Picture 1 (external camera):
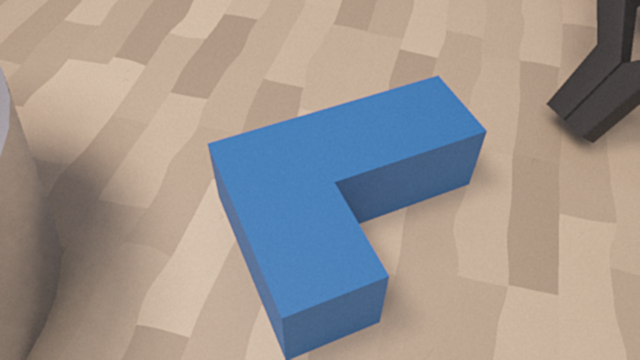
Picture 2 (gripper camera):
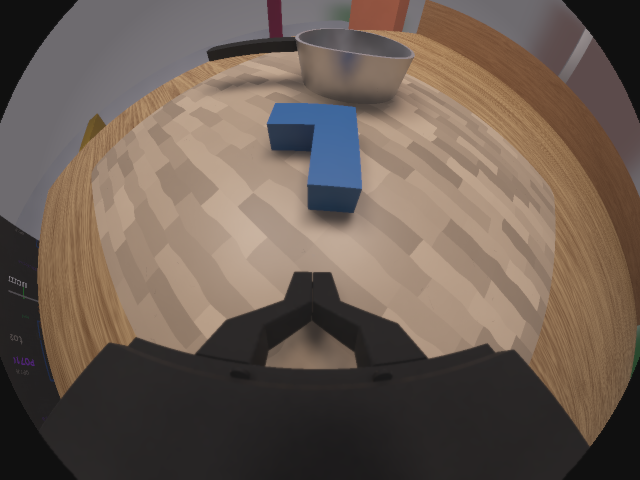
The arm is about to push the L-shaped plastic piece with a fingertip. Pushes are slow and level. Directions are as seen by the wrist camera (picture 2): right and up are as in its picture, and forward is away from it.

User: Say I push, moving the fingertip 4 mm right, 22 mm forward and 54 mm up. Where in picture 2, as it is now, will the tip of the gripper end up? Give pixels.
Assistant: (319, 189)

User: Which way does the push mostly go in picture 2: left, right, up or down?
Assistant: up

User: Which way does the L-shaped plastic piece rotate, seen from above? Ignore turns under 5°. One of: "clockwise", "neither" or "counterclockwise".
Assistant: neither

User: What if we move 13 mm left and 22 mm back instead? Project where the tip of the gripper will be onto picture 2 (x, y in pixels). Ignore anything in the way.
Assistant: (281, 291)

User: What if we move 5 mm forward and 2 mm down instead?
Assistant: (312, 283)
